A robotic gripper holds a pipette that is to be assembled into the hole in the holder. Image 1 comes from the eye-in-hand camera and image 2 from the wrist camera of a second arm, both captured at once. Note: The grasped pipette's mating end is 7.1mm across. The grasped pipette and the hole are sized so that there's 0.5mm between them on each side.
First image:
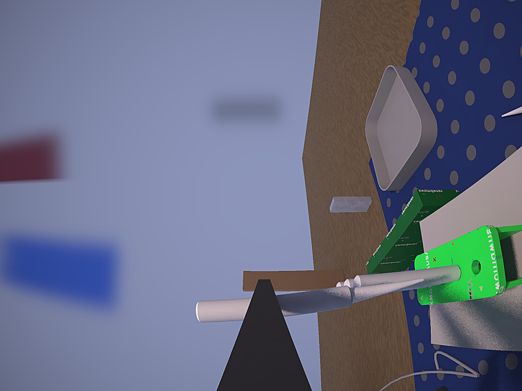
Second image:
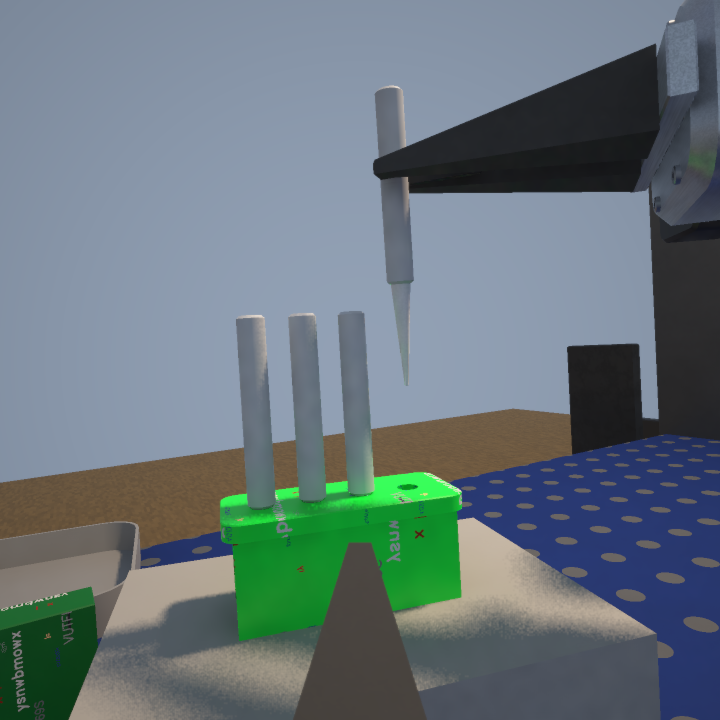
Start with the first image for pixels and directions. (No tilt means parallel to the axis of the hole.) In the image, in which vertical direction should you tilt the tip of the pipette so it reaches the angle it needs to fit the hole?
Down
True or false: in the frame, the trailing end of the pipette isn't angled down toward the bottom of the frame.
False
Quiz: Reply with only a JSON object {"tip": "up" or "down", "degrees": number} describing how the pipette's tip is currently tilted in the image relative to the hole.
{"tip": "up", "degrees": 5.8}
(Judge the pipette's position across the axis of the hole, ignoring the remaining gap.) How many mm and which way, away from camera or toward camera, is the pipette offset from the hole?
1 mm toward the camera.
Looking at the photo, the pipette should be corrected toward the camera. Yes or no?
No
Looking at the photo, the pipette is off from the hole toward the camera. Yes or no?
Yes
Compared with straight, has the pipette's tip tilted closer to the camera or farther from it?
Closer to the camera.
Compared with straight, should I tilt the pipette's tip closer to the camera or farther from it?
Farther from the camera.
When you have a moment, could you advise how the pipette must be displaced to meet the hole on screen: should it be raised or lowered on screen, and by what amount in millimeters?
Raised, 2 mm
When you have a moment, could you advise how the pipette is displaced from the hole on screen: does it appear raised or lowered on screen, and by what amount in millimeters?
Lowered, 2 mm
